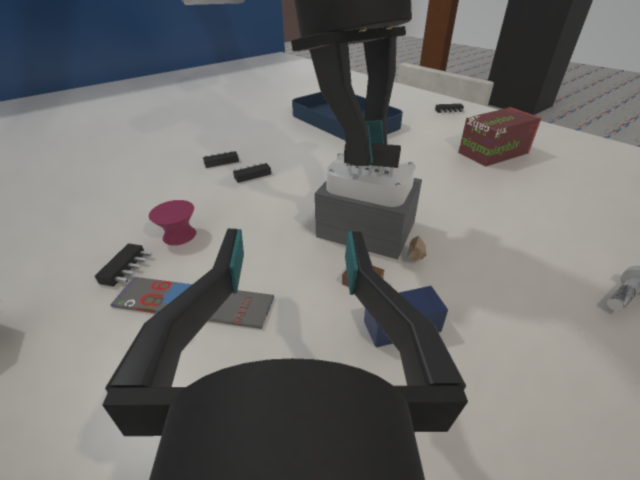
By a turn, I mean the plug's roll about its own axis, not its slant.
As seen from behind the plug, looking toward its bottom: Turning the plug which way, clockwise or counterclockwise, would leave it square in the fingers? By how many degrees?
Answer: 26 deg clockwise

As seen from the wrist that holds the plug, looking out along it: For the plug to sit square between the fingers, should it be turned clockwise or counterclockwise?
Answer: Clockwise
